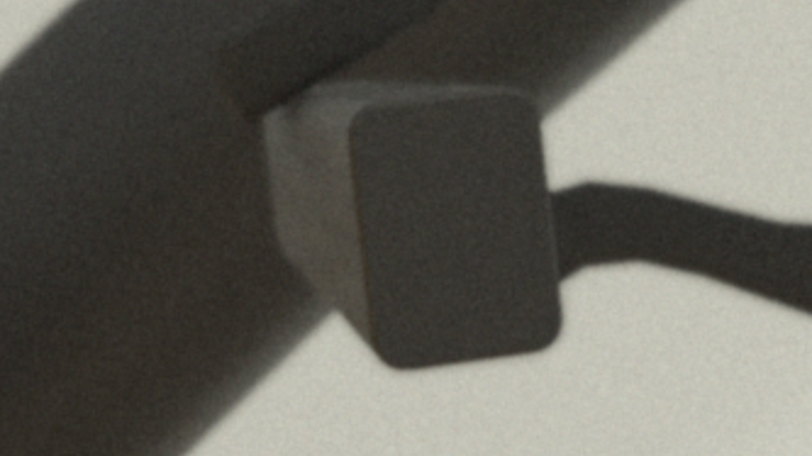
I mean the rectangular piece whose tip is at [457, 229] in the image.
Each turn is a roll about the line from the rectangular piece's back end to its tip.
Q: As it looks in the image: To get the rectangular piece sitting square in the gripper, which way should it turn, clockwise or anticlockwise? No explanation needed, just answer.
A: Anticlockwise
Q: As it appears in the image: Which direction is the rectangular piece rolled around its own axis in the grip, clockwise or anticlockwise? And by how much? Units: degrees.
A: 24° clockwise
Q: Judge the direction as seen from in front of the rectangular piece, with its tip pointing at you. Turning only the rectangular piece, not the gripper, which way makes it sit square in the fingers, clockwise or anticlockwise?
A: Anticlockwise
